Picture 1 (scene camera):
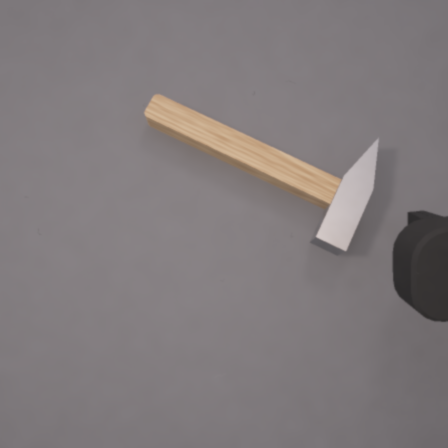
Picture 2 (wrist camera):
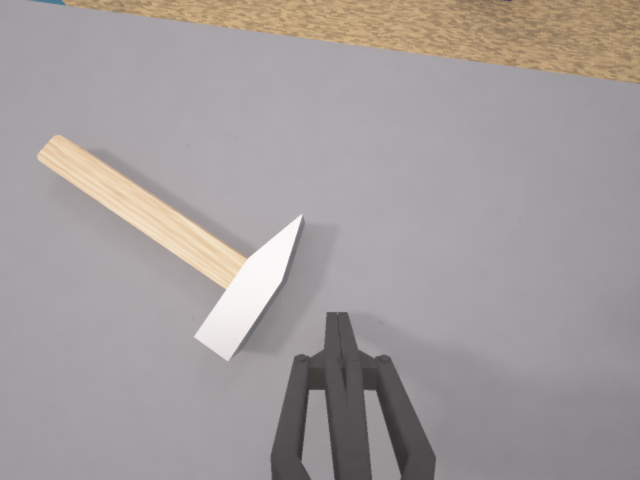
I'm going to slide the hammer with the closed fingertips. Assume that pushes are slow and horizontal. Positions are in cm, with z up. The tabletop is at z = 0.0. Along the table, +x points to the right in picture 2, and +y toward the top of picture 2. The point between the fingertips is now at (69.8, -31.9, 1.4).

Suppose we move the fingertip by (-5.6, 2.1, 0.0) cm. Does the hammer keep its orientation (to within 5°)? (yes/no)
yes

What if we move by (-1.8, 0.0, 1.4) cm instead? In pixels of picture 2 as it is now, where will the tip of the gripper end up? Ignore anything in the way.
(309, 323)

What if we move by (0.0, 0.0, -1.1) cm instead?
(336, 318)
